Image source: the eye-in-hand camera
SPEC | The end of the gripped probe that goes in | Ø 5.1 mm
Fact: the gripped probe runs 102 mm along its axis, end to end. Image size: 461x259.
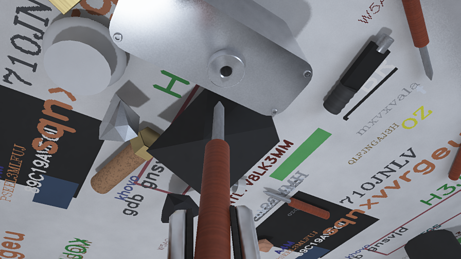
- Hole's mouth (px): [226, 72]
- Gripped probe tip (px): [219, 101]
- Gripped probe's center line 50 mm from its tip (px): [216, 164]
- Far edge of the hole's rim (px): [226, 77]
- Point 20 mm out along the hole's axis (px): [229, 94]
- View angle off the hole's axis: 31°
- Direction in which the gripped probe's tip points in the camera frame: [-0.01, -0.54, 0.84]
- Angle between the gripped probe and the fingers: 10°
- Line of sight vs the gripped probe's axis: 28°
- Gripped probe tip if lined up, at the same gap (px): [228, 86]
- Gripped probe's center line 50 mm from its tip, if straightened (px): [228, 178]
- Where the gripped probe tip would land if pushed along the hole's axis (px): [217, 86]

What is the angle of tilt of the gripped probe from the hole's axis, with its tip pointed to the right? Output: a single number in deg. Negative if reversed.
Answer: +4

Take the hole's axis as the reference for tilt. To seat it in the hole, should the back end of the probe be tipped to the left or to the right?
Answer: right

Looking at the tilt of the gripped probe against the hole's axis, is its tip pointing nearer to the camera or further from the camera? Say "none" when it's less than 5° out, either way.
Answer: Further

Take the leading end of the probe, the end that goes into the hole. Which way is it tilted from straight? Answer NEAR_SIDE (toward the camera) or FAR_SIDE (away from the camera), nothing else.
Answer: FAR_SIDE

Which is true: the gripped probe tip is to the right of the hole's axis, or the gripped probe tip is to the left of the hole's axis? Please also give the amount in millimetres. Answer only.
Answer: Left, 6 mm

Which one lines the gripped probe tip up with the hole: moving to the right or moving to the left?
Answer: Right

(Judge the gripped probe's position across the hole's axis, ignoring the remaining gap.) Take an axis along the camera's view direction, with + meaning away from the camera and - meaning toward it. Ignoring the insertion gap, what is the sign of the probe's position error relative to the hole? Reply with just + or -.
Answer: +

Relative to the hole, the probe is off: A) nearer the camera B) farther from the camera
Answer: B
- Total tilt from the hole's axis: 10°
